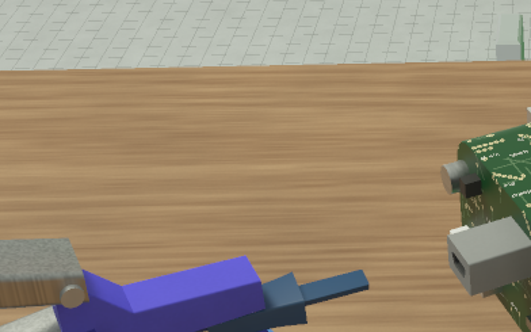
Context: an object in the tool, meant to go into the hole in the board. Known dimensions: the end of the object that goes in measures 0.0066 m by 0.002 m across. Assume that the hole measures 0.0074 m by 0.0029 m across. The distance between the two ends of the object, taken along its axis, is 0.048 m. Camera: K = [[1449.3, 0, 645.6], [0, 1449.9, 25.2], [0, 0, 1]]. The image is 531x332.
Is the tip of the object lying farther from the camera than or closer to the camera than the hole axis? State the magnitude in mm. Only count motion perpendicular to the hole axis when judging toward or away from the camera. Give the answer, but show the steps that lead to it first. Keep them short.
Leading end at (366, 280), hole at (458, 265)
Gap along the axis ≈ 20.5 mm
Pushed straight in, it lands at (450, 254)
Its miss has a component of 4.9 px farther from the camera
Scale that way ≈ 1.18 px/mm
Offset = 4.9 / 1.18 = 4.2 mm
Answer: 4.2 mm farther
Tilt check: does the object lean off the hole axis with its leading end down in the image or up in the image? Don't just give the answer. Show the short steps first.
Leading end at (366, 280)
20 mm back along its center line: (278, 303)
If it were straight, that would be at (279, 306)
The difference has a component of 3.7 px up in the image
At about 4.53 px/mm, that's 3.7 / 4.53 = 0.8 mm
Its rear end leans asin(0.8 / 20) = 2° that way, so its leading end points down in the image
Answer: Down
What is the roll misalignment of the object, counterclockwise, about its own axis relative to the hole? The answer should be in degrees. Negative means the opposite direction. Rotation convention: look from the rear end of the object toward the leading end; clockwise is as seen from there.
+1
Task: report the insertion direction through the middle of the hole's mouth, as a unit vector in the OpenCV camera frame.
[0.88, -0.22, 0.43]
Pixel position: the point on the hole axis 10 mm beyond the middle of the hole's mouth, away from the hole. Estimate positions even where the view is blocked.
(417, 278)
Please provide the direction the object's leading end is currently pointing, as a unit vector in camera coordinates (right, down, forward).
[0.91, -0.19, 0.37]
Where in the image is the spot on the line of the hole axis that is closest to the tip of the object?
(373, 291)
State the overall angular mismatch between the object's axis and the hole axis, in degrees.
4
